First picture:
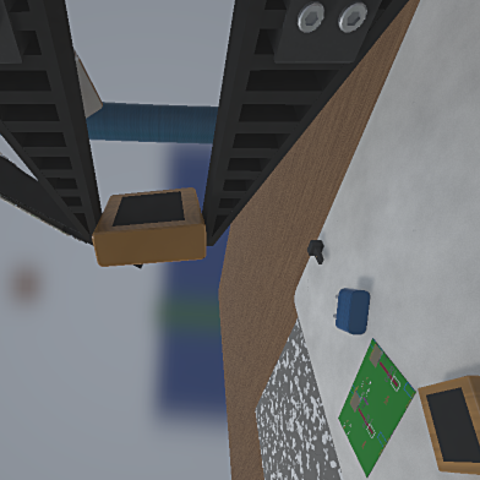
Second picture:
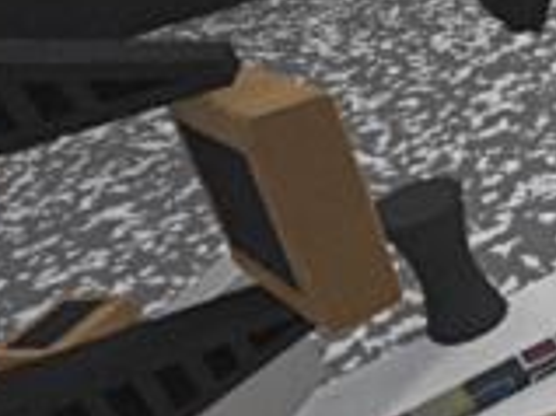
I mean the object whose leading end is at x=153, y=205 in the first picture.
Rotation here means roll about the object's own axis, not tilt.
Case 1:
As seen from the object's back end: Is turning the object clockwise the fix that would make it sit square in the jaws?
Yes
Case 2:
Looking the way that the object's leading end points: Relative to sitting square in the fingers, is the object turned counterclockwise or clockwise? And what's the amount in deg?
Counterclockwise, 6.1°
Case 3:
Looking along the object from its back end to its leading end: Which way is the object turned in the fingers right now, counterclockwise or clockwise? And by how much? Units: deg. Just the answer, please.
Counterclockwise, 6.1°
